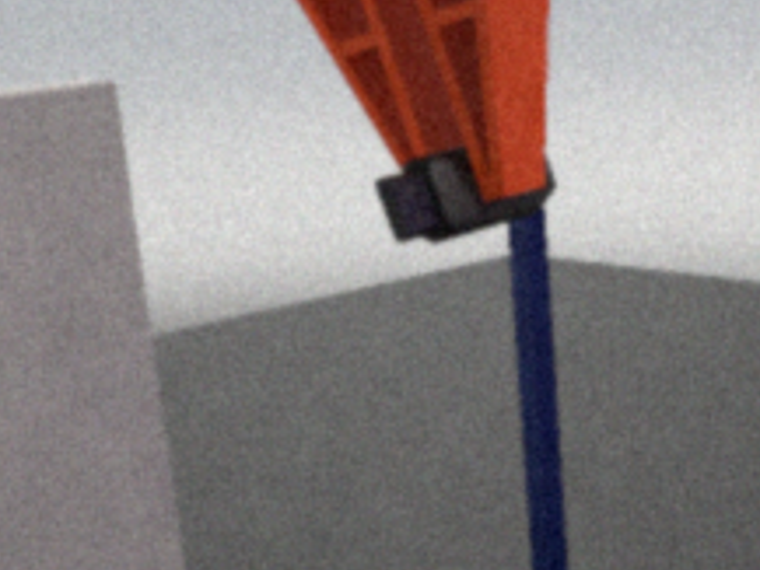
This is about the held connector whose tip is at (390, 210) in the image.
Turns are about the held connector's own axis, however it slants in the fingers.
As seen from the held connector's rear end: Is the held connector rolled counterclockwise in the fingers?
No

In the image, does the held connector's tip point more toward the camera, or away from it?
Toward
